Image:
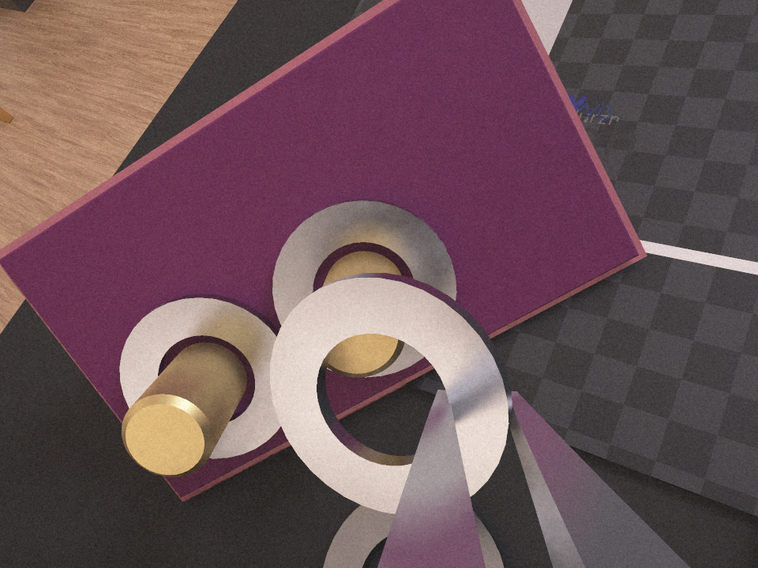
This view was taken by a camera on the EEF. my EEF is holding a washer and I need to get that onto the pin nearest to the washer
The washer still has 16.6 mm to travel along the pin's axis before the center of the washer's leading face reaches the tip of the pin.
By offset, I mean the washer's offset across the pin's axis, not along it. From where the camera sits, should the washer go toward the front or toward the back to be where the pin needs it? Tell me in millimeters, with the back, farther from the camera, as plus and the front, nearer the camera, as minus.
-7 mm

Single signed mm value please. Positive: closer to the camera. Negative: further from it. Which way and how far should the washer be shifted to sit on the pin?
7

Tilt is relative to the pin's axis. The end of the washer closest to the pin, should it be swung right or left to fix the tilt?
It should be swung left.
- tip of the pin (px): (356, 334)
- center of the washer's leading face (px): (387, 393)
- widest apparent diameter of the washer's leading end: 251 px
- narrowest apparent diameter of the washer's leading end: 210 px
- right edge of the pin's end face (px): (398, 339)
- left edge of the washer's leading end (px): (279, 361)
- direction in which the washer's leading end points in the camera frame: [0.38, -0.25, 0.89]
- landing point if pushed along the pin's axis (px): (388, 364)
